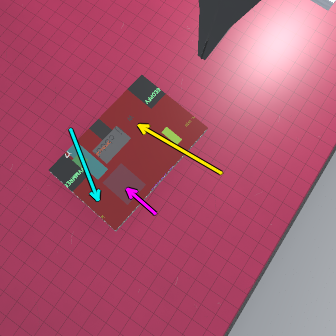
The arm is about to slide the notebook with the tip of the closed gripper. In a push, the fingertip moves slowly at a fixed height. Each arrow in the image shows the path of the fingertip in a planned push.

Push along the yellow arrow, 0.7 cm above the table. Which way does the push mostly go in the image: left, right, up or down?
left

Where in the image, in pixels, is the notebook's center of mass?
(129, 150)

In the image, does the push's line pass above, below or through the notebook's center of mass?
Above it

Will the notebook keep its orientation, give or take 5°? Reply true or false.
false
